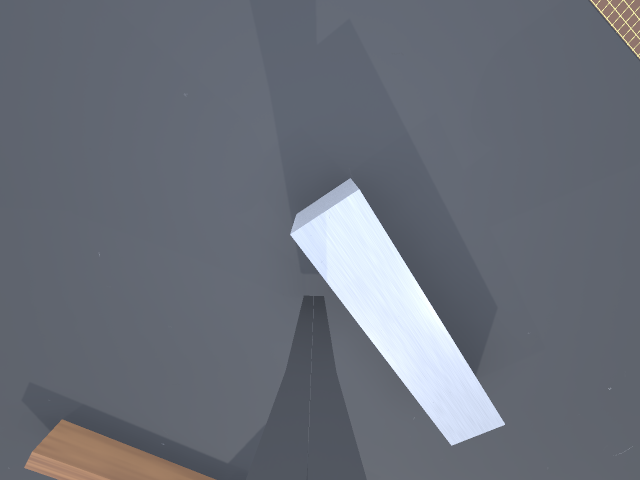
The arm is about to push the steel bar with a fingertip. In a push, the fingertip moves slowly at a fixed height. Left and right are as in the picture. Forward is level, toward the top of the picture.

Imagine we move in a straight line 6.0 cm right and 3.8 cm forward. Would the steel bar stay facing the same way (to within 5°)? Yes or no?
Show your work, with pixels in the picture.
The push goes from (313, 307) to (430, 244).
In the picture, it goes mostly right.
The center of mass is at (405, 324). Projected to the push's height, it's at (403, 319).
The push's line passes above the center of mass.
Pushing right, above the center of mass, turns it clockwise.
Answer: No

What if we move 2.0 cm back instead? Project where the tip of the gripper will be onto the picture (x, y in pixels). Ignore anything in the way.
(313, 335)

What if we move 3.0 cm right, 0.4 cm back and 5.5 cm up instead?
(389, 405)

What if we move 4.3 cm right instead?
(390, 307)
